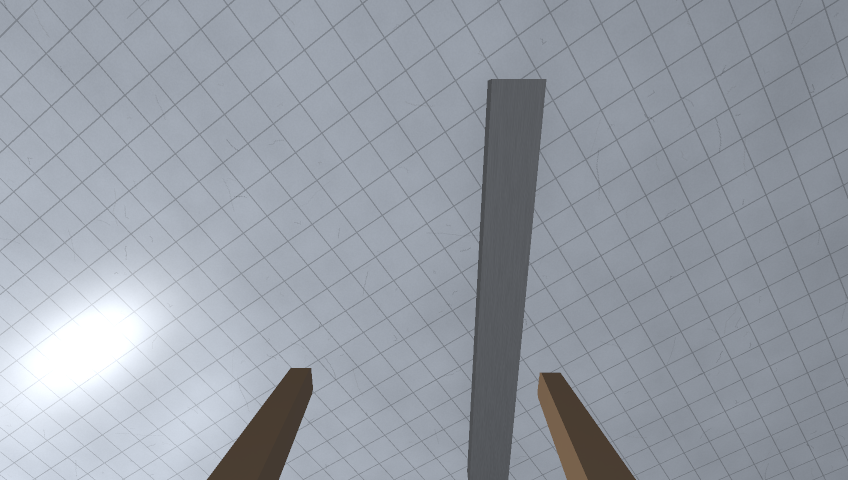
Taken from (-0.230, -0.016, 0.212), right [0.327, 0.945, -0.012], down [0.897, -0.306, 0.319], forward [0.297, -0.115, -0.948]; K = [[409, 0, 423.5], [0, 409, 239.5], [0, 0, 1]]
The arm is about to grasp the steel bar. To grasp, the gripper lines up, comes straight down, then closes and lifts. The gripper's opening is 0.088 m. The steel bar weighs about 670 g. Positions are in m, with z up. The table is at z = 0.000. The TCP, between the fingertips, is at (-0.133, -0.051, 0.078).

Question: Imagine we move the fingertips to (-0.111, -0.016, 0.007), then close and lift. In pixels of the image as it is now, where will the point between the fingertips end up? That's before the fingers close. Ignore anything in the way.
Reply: (498, 313)

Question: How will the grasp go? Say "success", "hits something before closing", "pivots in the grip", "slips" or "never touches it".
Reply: success

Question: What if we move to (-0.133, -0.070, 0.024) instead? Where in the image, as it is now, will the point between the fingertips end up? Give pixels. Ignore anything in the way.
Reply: (390, 322)

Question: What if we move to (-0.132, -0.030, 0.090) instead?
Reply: (480, 389)
